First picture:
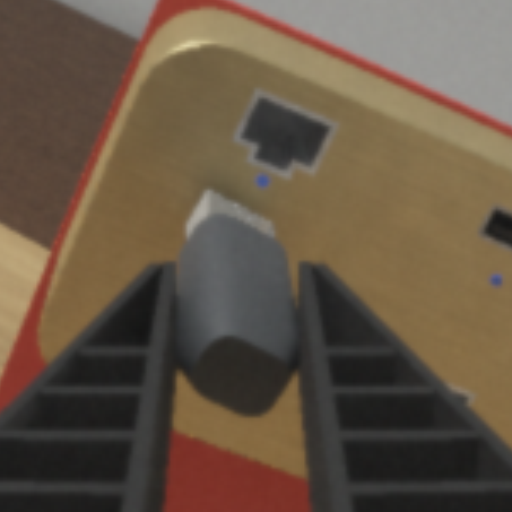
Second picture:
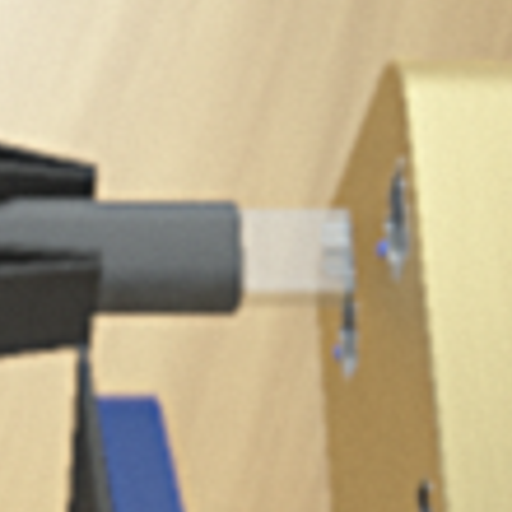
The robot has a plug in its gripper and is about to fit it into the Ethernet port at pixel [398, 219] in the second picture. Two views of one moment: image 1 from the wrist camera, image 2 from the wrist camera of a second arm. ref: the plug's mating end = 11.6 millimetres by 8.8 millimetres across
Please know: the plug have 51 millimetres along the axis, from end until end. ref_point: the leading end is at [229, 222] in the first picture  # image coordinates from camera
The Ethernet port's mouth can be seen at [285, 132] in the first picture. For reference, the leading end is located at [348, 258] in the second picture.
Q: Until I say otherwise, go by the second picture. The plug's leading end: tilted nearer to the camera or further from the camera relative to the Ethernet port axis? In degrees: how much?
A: nearer, 1 deg
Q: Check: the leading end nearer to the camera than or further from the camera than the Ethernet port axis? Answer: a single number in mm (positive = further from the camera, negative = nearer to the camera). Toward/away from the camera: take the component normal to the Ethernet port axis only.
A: 15.4
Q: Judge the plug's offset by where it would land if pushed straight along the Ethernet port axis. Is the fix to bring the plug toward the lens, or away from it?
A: Toward the lens, 15.4 mm.
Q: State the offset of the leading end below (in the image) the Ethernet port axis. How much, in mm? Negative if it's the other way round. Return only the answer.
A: 5.3
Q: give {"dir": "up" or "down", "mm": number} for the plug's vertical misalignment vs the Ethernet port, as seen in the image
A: {"dir": "down", "mm": 5.3}
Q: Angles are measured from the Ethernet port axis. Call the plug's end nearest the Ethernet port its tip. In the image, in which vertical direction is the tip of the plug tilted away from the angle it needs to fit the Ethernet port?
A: Up
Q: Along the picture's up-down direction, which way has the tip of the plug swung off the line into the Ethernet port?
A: Upward
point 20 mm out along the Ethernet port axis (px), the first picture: [294, 169]
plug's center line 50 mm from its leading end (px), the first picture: [240, 374]
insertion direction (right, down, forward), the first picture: [-0.02, -0.38, 0.92]
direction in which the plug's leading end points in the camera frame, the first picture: [-0.03, -0.42, 0.91]
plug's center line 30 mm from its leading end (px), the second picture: [127, 258]
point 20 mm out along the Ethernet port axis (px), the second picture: [243, 214]
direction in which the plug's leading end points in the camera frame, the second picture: [1.00, 0.00, -0.04]
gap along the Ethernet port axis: 3.2 mm
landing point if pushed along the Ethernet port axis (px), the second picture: [372, 259]
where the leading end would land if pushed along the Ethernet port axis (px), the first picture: [229, 215]
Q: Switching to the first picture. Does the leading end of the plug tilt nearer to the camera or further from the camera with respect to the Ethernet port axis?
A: nearer
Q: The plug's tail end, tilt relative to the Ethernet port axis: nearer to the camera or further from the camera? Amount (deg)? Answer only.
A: further, 2 deg
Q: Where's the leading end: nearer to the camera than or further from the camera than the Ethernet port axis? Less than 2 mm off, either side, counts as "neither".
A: further
